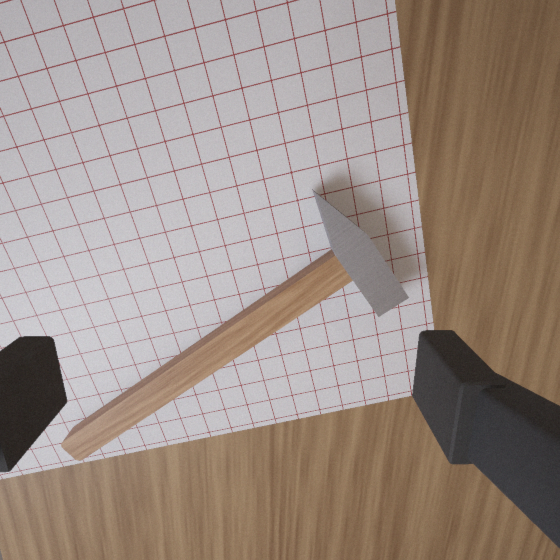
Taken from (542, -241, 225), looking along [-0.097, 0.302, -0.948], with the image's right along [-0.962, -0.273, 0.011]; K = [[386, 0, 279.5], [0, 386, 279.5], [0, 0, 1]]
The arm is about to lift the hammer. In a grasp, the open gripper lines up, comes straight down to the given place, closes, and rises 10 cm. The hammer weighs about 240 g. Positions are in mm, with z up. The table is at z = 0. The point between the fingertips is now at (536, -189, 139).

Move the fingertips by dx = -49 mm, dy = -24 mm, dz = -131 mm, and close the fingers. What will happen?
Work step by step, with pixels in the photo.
Open fingertips: (275, 230) and (432, 228)
Their height above the table: 9 mm
Way in: clear.
The fingers overlap it by 12 mm from their tips.
Width at the pads: 28 mm
Once gripped, the pads press on it about 15° from head-on.
Weight: about 240 g
Center of mass: (333, 276), 28 mm horizontally from the middle of where it's gripped
The pads can hold that.
Answer: It's held firmly, and lifts cleanly.
